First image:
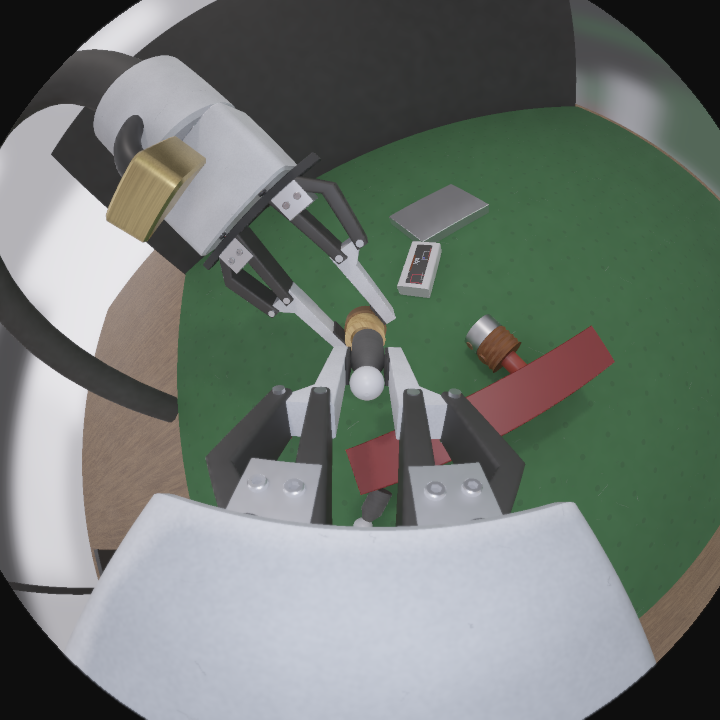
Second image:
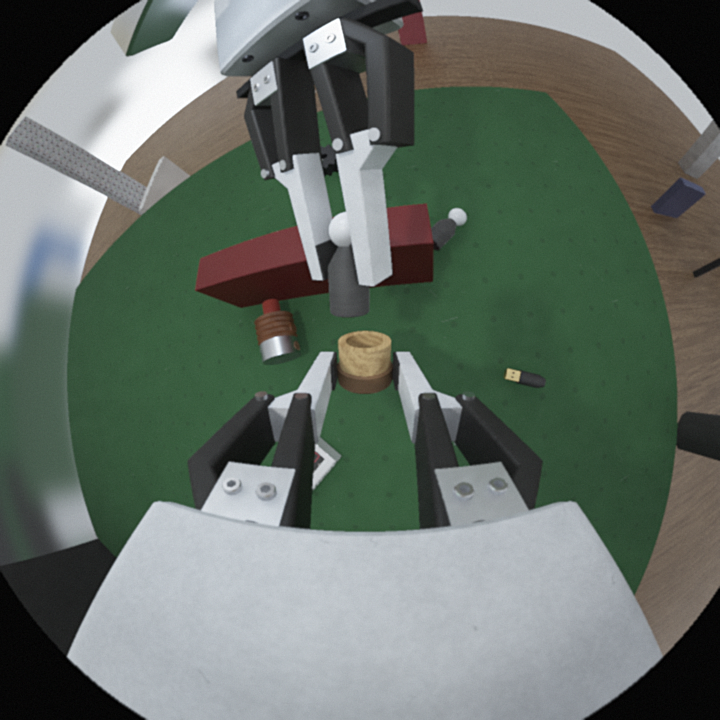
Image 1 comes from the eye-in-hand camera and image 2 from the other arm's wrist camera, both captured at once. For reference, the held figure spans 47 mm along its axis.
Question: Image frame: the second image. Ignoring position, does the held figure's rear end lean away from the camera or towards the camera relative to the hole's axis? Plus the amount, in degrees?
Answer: 0 degrees

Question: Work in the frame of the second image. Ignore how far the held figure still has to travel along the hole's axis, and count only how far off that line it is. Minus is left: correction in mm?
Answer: 7.0 mm

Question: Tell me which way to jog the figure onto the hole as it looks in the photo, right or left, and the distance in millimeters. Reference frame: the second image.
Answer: Right, 7.0 millimeters

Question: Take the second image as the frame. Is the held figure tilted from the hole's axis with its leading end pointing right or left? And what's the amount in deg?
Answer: 0 degrees

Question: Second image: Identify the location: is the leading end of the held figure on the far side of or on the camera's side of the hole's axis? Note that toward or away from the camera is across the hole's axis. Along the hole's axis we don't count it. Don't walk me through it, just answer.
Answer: camera's side

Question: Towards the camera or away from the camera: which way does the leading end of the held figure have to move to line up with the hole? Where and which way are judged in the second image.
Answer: away
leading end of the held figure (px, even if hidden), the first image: x=367, y=341
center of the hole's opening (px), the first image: x=365, y=339
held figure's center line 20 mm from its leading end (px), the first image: x=367, y=361
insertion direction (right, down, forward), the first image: [0.02, -0.57, 0.82]
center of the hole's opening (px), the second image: x=364, y=340
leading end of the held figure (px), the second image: x=349, y=311
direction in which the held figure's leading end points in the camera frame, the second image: [0.01, 0.89, 0.45]
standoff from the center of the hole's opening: 17.3 mm
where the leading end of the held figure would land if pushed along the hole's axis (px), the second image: x=351, y=345
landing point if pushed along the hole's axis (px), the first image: x=368, y=328
